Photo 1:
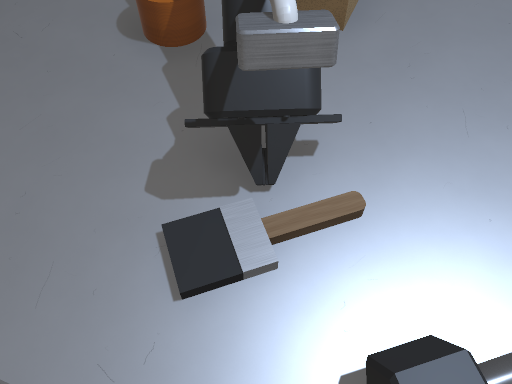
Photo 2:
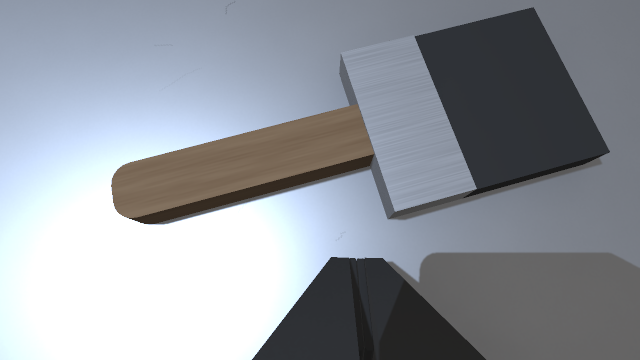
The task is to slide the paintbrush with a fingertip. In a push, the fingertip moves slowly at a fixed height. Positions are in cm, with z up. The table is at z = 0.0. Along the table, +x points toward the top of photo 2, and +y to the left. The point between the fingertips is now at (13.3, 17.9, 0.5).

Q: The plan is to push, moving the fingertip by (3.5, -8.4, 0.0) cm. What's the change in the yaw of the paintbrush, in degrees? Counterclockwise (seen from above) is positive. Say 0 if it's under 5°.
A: 0
